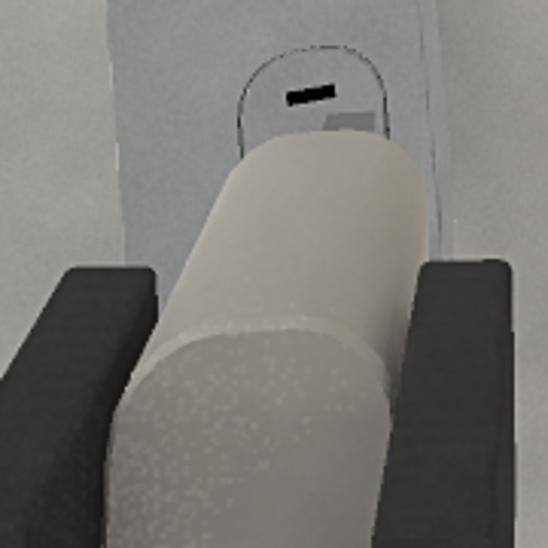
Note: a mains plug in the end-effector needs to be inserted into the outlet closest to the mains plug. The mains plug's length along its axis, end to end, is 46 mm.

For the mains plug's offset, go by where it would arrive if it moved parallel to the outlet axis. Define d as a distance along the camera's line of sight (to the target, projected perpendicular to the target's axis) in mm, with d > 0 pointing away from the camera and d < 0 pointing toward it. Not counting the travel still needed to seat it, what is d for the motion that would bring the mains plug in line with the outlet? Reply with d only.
2.9

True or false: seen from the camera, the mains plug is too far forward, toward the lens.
True

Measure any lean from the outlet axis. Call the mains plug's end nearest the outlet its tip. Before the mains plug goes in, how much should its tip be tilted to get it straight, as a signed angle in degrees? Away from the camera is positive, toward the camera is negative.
-3°

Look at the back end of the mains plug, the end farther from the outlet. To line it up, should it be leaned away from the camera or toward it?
Away

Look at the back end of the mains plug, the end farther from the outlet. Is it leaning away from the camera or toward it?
Toward it

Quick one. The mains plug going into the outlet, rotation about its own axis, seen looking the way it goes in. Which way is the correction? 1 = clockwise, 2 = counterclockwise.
2

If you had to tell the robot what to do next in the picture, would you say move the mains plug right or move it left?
I'd say move it left.

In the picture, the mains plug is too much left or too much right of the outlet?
Too much right

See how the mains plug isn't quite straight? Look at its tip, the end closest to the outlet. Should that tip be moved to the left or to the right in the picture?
Left

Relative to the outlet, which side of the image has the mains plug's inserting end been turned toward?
Right

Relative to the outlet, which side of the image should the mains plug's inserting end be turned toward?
Left
